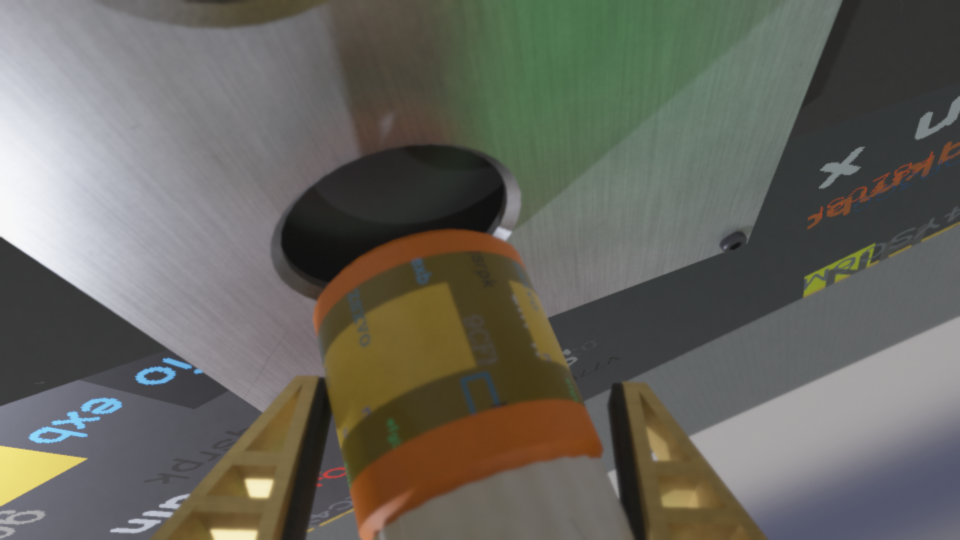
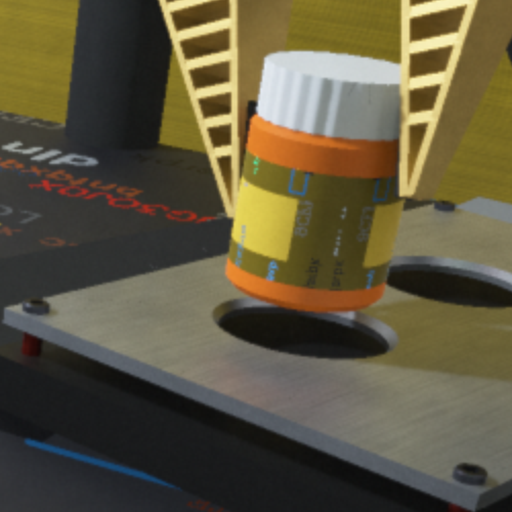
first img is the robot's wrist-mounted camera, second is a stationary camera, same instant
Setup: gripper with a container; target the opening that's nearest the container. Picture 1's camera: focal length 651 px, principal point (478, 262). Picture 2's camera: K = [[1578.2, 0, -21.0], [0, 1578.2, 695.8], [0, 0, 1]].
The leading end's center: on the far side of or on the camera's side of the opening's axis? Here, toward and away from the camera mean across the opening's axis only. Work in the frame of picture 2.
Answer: Camera's side
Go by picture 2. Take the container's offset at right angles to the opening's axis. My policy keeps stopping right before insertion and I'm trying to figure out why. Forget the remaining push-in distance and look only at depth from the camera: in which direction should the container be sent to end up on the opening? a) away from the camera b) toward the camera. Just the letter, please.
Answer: a
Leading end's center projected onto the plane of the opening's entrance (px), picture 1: (405, 247)
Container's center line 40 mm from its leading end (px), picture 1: (489, 506)
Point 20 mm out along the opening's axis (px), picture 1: (431, 327)
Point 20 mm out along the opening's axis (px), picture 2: (320, 247)
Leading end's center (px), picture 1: (418, 290)
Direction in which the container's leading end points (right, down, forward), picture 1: [-0.31, -0.80, 0.51]
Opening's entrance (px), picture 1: (401, 236)
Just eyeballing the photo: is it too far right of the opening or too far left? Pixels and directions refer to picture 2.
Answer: It's too far left.
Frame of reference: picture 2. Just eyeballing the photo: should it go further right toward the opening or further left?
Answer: It should go further right.
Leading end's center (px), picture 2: (302, 289)
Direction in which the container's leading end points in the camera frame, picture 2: [-0.08, 0.85, 0.52]
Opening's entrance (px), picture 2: (304, 326)
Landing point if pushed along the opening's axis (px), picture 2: (294, 328)
